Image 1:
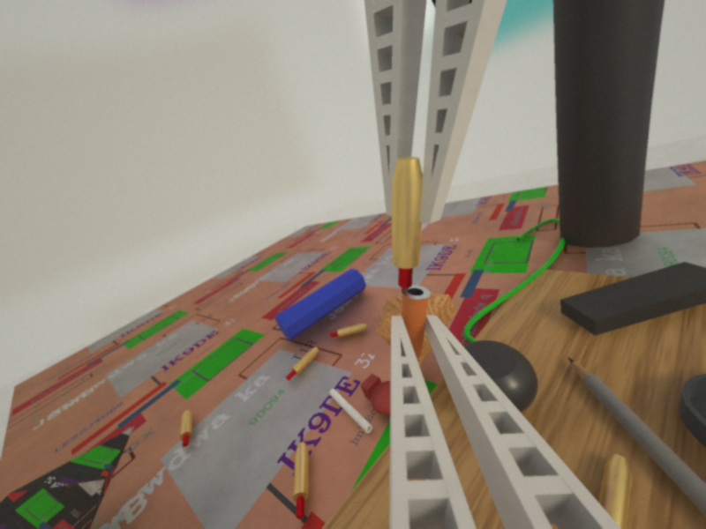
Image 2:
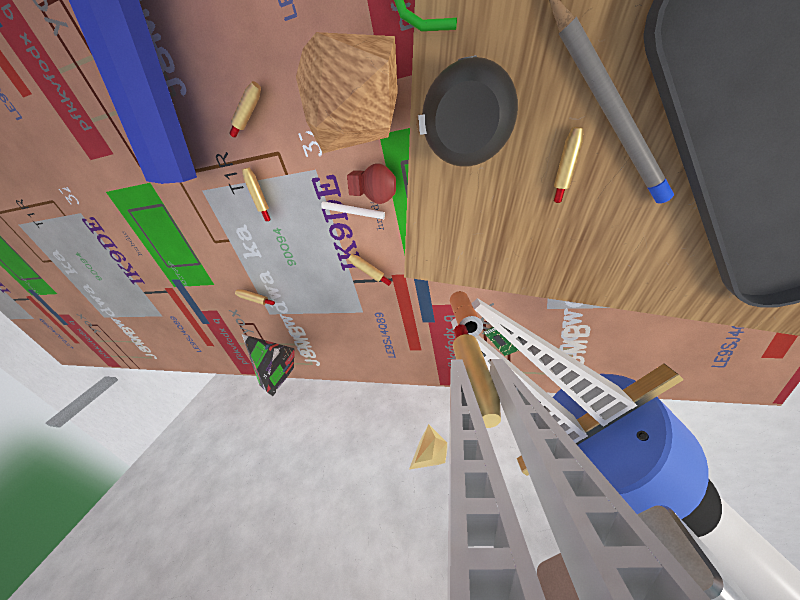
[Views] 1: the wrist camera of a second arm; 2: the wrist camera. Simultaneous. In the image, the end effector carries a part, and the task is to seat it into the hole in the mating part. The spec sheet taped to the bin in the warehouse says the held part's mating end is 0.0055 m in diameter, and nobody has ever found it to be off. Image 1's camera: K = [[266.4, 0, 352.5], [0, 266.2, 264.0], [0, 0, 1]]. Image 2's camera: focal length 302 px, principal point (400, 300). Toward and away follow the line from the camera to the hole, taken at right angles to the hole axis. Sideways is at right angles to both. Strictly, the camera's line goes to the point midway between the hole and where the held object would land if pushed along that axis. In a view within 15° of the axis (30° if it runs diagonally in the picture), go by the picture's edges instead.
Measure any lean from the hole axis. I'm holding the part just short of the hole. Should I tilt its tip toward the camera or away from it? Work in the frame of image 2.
Away from the camera.
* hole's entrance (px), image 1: (415, 291)
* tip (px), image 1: (405, 286)
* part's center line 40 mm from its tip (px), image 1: (407, 183)
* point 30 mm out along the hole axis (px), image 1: (422, 215)
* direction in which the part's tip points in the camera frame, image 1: [0.07, 0.87, 0.48]
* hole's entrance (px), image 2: (470, 327)
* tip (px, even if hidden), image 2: (459, 328)
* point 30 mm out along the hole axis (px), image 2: (488, 369)
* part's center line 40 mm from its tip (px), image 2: (483, 401)
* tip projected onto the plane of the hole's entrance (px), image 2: (459, 327)
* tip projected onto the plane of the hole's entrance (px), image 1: (405, 287)
